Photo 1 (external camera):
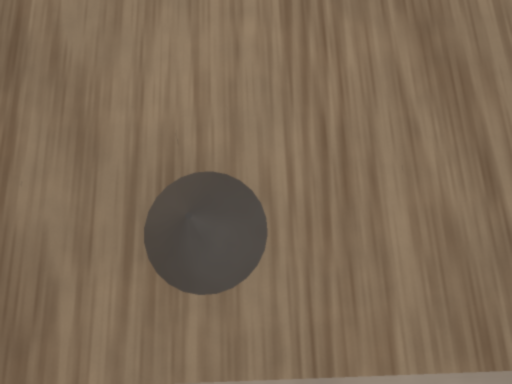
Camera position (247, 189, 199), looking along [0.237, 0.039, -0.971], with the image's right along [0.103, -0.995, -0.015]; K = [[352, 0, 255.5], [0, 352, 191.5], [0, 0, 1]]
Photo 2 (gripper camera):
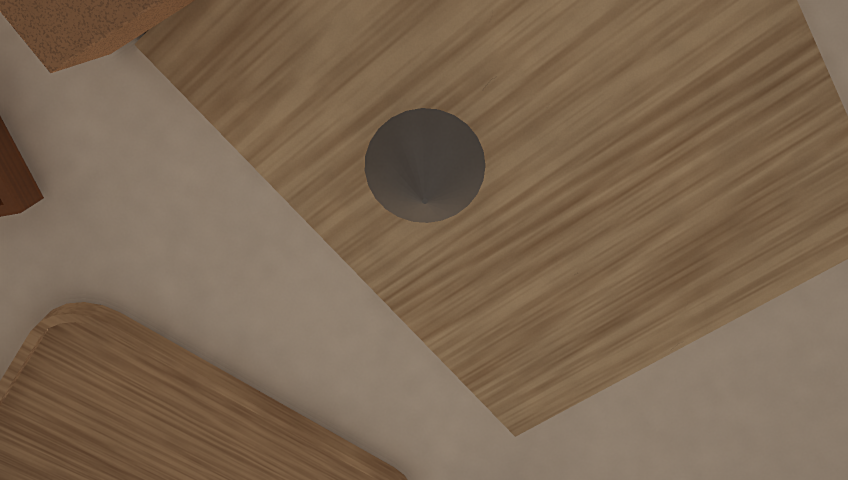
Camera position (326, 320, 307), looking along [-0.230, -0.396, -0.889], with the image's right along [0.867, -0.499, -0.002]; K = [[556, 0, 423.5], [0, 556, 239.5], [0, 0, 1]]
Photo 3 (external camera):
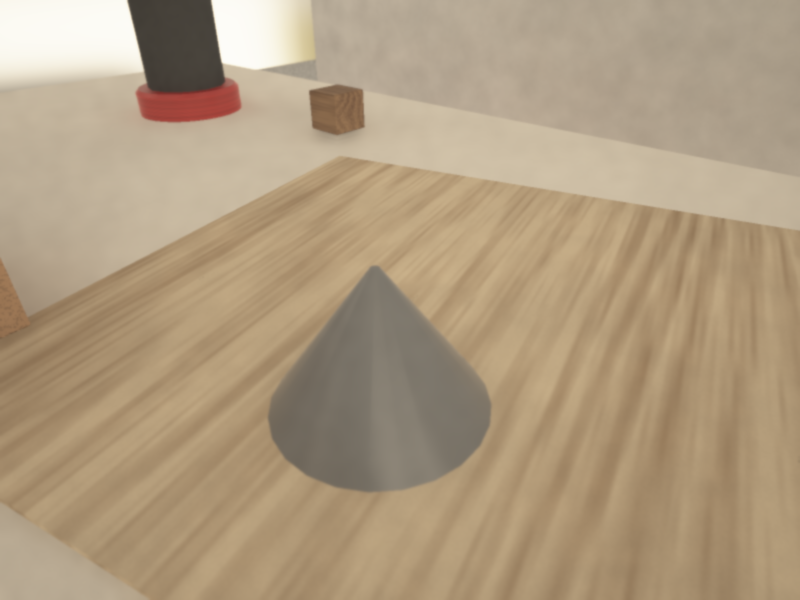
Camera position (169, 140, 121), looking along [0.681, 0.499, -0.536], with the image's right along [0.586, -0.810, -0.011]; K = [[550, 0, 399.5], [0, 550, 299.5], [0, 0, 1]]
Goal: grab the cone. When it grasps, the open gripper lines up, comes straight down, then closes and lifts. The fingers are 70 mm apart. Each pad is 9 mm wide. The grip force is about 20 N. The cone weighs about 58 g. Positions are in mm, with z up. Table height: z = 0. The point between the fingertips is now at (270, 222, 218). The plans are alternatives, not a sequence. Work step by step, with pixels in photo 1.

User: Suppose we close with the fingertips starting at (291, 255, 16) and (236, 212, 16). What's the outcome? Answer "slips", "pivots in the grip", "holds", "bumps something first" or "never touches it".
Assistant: Open fingertips: (147, 182) and (213, 296)
Their height above the table: 16 mm
Way in: clear.
The fingers overlap it by 23 mm from their tips.
They meet a corner or a slope.
That's too steep for friction to hold.
Answer: slips

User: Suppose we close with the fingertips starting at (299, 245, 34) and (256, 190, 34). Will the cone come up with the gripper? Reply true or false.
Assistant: Open fingertips: (159, 158) and (260, 259)
Their height above the table: 34 mm
Way in: clear.
The fingers overlap it by 9 mm from their tips.
They meet a corner or a slope.
That's too steep for friction to hold.
Answer: false
